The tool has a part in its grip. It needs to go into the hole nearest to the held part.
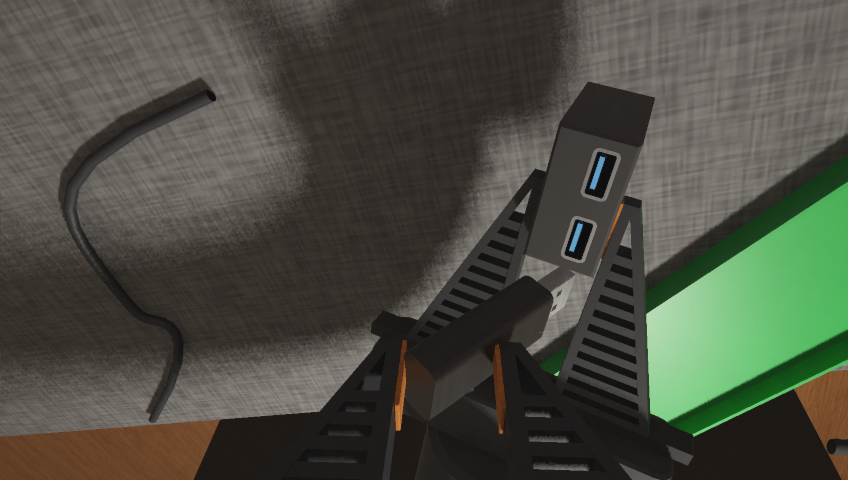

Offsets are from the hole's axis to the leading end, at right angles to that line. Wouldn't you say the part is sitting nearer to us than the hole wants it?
No
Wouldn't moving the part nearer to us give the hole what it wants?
Yes
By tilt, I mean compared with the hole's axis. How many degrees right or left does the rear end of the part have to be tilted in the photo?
24° right.
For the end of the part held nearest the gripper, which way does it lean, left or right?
left
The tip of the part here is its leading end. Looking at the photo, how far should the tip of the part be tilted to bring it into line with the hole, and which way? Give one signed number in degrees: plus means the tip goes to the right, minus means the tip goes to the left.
-24°
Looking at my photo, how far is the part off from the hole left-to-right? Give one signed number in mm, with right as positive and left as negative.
+0.7 mm
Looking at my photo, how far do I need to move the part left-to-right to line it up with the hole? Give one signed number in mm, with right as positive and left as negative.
-0.7 mm
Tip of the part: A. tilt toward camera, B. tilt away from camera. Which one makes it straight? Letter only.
B
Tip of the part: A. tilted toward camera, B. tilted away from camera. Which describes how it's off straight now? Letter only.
A
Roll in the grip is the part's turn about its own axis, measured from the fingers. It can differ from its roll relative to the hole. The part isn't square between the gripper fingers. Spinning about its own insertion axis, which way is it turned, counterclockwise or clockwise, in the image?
clockwise
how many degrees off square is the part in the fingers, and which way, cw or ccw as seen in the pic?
8° cw
